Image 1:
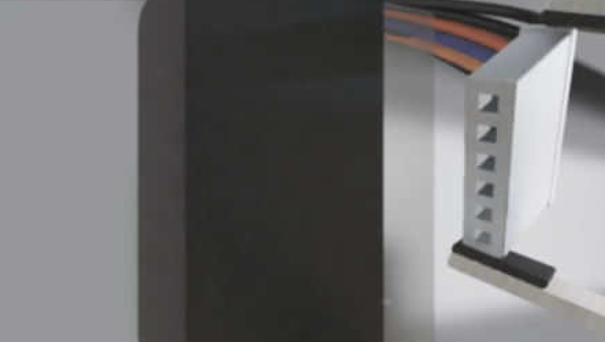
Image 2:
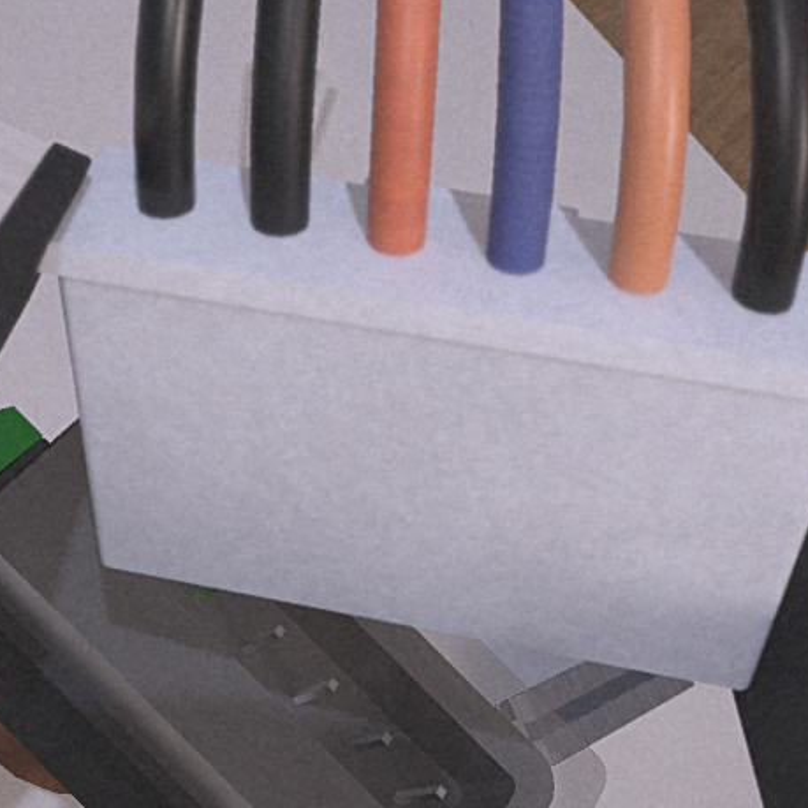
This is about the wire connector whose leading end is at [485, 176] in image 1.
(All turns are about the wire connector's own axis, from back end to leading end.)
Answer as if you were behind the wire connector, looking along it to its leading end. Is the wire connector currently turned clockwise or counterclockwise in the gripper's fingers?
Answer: clockwise
